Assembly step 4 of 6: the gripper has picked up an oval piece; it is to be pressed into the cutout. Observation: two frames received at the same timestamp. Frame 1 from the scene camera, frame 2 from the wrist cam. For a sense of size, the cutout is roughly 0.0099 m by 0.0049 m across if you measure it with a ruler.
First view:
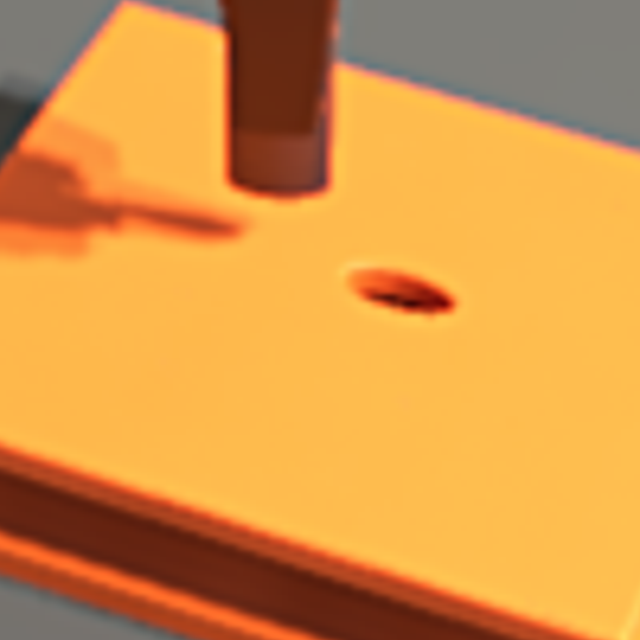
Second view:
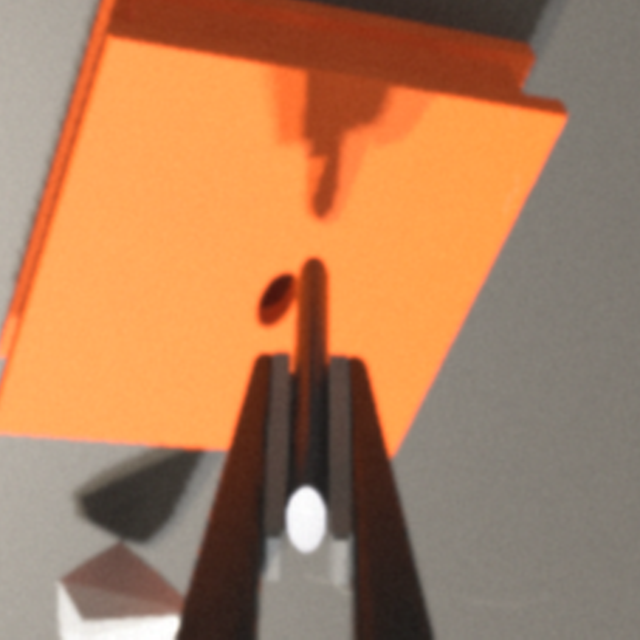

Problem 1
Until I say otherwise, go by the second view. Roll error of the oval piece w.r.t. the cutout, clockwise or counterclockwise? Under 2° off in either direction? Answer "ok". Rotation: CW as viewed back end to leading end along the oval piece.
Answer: Counterclockwise
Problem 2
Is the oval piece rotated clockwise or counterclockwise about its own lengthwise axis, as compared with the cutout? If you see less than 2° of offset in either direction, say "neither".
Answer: Counterclockwise
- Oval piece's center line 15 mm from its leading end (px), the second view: (310, 392)
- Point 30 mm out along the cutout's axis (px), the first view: (436, 2)
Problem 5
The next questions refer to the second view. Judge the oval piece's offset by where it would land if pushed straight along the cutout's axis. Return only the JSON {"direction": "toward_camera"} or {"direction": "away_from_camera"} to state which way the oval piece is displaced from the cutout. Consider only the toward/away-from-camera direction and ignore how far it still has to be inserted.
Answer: {"direction": "toward_camera"}
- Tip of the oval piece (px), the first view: (279, 184)
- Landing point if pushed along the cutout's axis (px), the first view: (272, 250)
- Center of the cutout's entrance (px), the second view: (277, 300)
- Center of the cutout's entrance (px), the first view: (398, 289)
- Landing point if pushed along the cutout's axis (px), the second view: (304, 236)
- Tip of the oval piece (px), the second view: (313, 283)
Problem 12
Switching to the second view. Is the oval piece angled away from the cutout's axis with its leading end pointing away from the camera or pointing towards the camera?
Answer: Away
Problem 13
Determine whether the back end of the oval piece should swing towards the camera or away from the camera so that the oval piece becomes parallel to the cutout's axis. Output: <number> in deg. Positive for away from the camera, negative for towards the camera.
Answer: 5.0
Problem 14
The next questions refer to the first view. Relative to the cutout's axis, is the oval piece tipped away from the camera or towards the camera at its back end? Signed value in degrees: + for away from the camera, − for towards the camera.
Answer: -11.1
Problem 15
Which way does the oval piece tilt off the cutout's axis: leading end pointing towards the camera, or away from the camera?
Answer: Away
